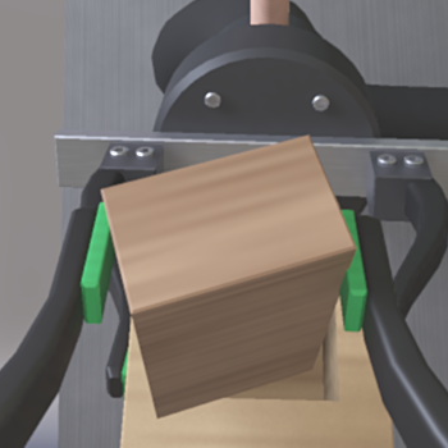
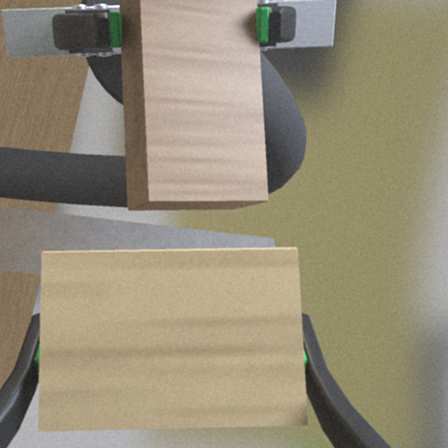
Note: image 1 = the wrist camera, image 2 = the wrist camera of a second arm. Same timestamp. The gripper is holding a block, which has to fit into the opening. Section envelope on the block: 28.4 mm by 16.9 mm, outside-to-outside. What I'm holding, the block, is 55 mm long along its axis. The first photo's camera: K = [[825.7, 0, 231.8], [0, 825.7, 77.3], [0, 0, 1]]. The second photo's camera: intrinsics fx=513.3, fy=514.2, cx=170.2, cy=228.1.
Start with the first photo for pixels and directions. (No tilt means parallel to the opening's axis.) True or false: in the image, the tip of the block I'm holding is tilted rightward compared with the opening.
False
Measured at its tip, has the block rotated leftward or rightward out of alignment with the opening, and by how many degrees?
Leftward, 2°
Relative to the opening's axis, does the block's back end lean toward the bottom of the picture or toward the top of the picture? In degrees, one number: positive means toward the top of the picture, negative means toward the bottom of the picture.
5
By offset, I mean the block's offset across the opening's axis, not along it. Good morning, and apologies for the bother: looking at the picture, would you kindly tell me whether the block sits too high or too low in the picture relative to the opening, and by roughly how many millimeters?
Too low, by 3 mm
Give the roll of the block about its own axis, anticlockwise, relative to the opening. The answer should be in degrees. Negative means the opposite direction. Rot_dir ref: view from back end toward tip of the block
19
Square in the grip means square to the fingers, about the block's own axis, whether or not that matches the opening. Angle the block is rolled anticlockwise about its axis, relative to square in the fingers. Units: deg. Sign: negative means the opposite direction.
19
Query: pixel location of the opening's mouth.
[257, 346]
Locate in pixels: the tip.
[222, 347]
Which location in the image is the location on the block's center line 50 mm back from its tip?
[225, 234]
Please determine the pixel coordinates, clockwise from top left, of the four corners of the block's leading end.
[134, 326], [281, 282], [312, 370], [157, 419]
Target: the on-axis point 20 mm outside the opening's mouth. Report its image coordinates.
[258, 322]
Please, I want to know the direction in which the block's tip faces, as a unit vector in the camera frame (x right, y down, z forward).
[-0.02, 0.56, 0.82]
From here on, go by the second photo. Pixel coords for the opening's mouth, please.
[169, 256]
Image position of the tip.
[196, 206]
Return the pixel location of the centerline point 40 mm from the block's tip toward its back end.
[188, 38]
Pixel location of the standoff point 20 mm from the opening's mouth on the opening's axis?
[168, 169]
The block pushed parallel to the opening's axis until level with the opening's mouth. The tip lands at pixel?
[197, 256]
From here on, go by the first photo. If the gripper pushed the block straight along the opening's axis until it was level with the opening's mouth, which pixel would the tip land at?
[223, 360]
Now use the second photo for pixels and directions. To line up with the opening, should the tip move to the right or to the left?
Left
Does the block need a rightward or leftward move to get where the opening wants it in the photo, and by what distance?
Leftward, 6 mm
